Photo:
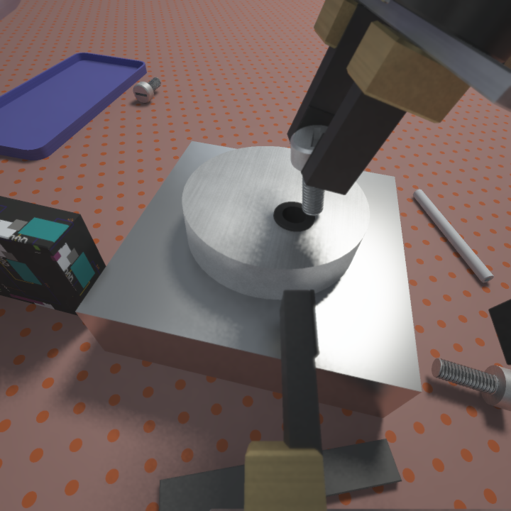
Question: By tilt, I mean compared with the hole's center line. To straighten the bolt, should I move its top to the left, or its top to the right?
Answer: Top to the right

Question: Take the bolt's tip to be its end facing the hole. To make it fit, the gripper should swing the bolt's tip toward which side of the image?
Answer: Left

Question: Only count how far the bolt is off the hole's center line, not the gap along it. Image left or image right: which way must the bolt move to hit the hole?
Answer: Image left

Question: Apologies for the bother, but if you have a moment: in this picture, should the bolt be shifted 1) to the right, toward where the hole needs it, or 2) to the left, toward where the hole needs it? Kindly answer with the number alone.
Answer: 2

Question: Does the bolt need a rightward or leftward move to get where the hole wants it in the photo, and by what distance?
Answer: Leftward, 9.0 mm

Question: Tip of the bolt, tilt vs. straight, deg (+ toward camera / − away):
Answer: -4°

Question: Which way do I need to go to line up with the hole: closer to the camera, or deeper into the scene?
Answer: Closer to the camera.
